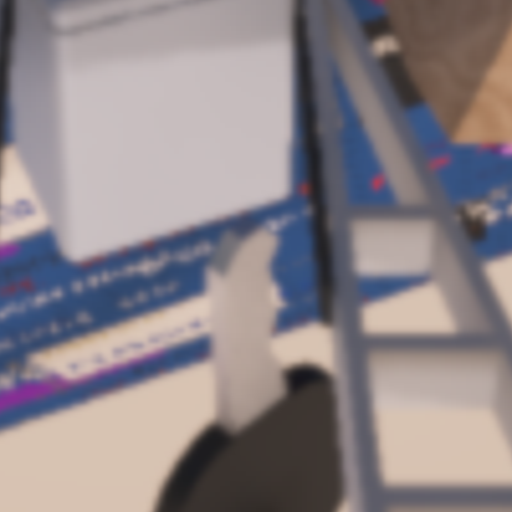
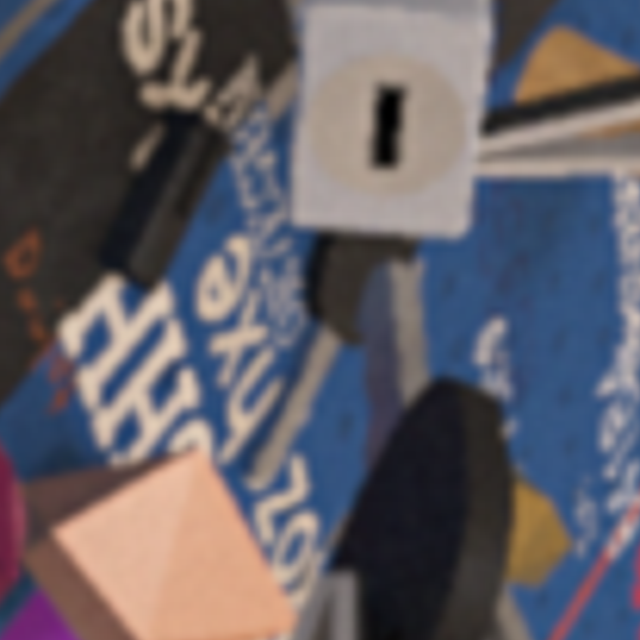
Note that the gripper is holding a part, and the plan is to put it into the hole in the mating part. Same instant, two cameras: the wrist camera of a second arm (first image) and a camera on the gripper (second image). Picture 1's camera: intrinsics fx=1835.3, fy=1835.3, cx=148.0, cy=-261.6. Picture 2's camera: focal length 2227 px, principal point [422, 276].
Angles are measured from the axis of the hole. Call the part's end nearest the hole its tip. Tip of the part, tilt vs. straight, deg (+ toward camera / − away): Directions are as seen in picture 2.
2°
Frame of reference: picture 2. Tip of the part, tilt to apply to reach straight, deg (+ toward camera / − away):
-2°
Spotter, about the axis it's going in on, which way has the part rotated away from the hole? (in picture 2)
Clockwise
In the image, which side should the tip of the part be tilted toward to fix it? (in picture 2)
Right
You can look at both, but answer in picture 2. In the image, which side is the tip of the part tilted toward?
Left
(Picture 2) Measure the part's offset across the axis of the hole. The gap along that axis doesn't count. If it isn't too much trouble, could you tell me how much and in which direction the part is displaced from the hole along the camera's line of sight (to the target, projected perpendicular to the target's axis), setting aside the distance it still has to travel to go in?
9.6 mm away from the camera
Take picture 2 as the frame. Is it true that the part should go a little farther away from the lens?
No
